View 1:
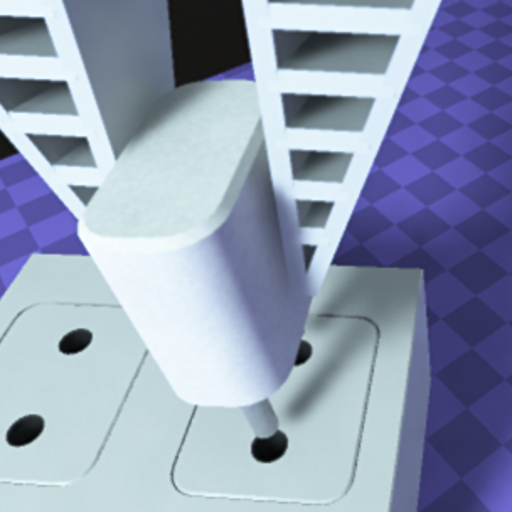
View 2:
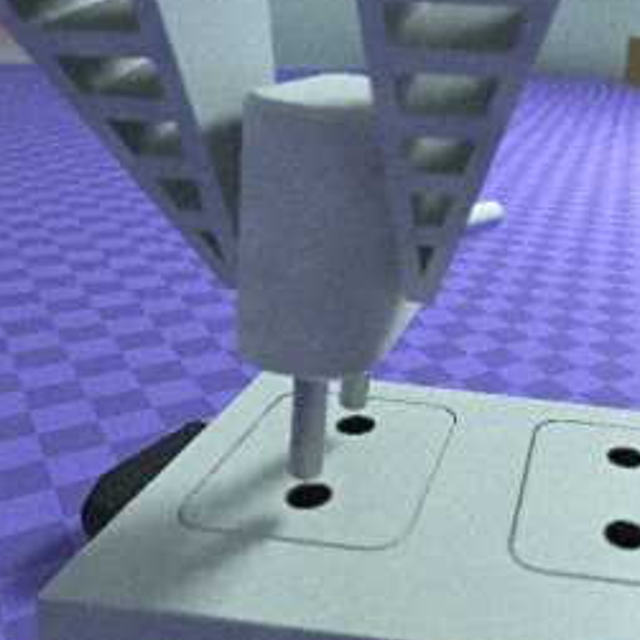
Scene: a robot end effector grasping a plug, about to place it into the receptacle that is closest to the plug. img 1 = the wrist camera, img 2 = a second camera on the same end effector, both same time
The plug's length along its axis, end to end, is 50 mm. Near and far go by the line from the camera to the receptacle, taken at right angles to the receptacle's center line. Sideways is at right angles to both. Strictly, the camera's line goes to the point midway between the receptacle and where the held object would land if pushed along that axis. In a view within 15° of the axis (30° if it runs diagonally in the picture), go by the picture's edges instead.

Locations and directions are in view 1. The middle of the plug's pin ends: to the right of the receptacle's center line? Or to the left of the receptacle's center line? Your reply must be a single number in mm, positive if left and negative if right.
-0.5
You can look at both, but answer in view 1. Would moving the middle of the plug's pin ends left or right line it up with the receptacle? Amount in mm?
left, 0.5 mm
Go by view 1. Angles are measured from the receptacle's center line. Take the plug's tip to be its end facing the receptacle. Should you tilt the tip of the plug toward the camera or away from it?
away
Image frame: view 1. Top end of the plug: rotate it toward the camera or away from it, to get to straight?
Toward
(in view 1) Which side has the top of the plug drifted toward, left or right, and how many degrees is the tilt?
Left, 3°
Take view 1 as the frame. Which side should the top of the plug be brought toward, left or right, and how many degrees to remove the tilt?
Right, 3°
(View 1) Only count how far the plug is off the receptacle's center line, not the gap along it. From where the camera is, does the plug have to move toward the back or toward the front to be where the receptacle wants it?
front
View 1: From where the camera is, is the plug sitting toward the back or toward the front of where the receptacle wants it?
back
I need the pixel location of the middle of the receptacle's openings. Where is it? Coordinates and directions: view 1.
(283, 396)
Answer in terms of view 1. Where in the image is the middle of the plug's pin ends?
(280, 378)
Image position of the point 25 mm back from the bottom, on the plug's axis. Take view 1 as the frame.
(240, 283)
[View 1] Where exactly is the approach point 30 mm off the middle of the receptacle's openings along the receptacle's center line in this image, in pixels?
(245, 284)
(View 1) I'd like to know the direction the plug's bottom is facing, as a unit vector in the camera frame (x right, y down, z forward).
[0.09, 0.72, 0.69]
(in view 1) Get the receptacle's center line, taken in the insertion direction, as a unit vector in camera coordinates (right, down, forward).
[0.03, 0.72, 0.69]
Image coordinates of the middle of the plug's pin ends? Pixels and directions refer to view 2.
(331, 436)
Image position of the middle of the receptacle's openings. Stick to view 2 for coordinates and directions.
(334, 457)
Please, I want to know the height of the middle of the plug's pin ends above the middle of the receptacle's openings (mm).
4.0 mm
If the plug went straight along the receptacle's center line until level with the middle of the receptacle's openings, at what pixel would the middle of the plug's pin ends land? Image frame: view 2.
(331, 461)
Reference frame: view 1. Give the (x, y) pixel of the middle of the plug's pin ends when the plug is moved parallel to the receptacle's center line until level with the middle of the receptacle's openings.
(285, 391)
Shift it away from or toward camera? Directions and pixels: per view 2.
Away
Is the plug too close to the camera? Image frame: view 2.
Yes.
